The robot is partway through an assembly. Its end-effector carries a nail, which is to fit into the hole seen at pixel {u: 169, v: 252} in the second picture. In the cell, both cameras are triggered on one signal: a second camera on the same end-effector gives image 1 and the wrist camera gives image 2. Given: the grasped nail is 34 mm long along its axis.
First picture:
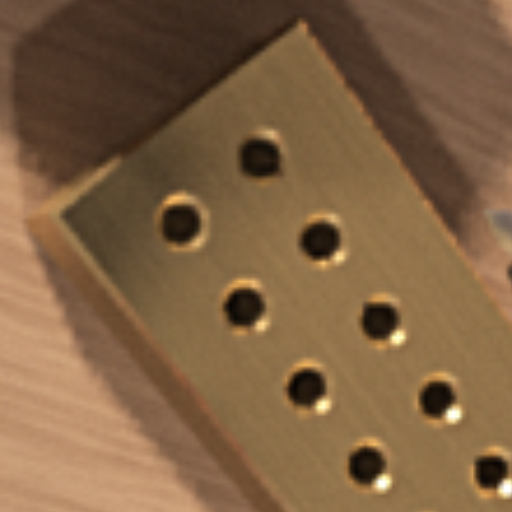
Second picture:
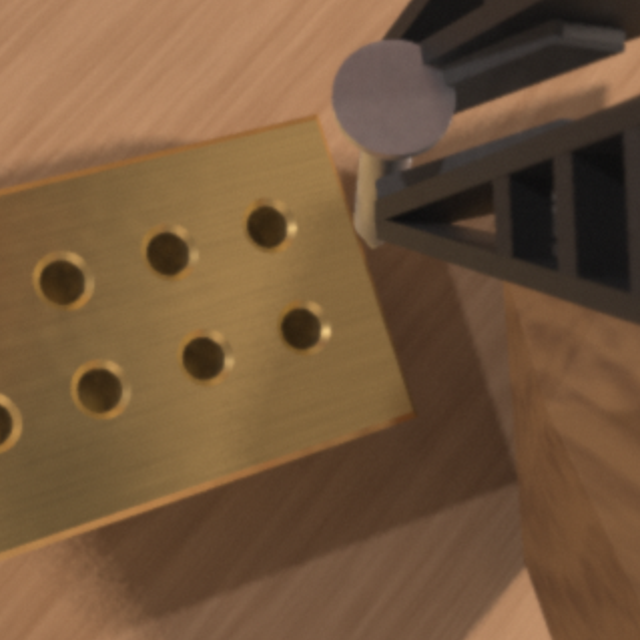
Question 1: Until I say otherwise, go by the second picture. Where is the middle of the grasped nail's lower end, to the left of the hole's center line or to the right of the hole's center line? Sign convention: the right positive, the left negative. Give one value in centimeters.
0.74
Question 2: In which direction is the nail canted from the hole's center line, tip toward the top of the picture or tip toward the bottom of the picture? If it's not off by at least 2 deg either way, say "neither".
down
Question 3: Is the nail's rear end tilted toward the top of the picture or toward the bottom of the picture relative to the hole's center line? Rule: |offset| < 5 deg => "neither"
up
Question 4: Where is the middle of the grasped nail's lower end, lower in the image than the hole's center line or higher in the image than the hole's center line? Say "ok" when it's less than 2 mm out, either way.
lower
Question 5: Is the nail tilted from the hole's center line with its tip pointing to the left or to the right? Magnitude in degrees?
19 deg right
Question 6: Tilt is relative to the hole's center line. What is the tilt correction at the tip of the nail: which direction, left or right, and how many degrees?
Left, 19°
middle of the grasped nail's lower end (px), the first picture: (487, 211)
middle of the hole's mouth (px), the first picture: (246, 307)
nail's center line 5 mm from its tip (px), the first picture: (509, 226)
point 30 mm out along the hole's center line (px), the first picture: (332, 307)
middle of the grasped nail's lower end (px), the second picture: (373, 245)
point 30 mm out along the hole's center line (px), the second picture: (235, 197)
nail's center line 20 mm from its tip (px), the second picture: (384, 166)
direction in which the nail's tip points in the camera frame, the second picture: [-0.08, 0.21, 0.97]
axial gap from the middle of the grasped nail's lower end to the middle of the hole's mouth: 5.42 cm
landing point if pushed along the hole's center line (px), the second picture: (222, 331)
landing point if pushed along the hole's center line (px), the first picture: (296, 233)
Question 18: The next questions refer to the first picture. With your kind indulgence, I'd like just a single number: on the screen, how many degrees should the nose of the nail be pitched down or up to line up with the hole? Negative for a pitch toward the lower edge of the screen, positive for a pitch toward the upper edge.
-21°
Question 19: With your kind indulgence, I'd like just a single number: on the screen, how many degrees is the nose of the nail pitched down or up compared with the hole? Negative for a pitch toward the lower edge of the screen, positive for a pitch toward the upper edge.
+21°
